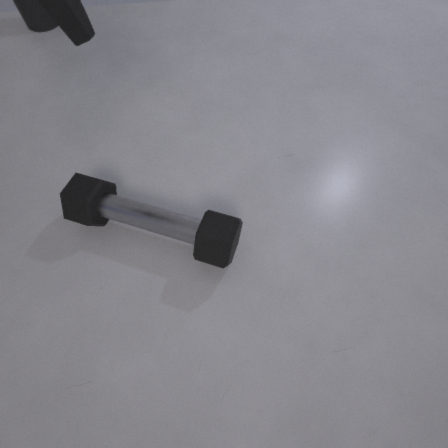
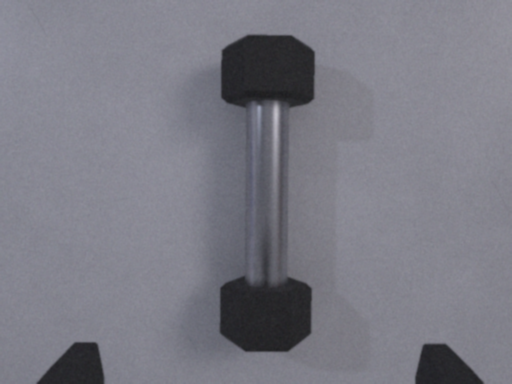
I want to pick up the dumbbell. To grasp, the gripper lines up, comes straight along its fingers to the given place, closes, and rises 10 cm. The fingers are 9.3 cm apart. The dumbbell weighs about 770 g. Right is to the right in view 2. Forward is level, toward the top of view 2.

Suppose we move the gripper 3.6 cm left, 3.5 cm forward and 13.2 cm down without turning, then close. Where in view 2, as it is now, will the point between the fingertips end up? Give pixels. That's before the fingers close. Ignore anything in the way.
(193, 209)

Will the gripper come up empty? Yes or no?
Yes
